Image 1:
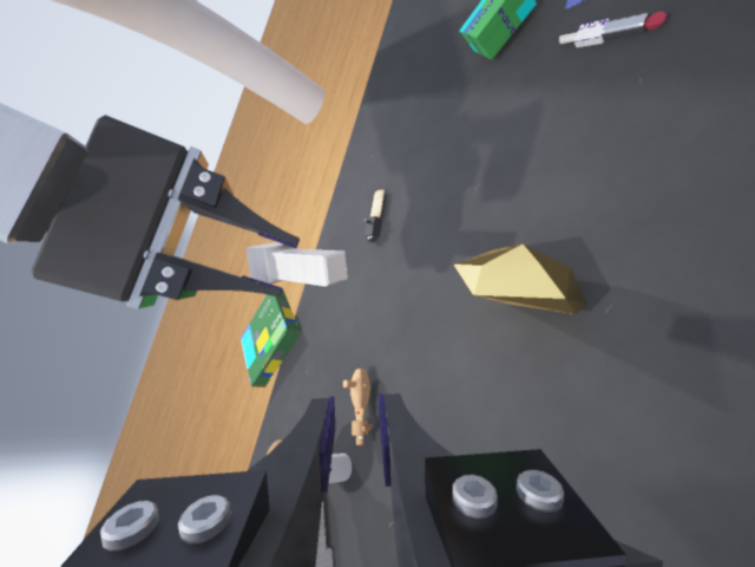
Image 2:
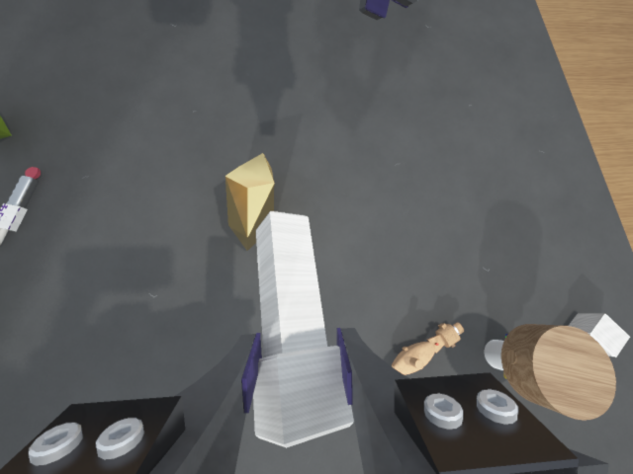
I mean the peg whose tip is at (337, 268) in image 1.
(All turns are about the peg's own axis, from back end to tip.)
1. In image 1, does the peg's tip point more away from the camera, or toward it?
Toward
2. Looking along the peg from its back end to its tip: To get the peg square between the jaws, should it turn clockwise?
No
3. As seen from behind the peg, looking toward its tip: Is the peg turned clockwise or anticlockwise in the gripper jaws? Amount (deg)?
Clockwise, 28°
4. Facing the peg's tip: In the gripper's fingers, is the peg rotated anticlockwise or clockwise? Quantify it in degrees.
Anticlockwise, 28°
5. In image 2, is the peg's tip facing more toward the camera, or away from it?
Away
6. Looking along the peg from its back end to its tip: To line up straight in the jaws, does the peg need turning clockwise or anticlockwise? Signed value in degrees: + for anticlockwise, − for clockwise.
28
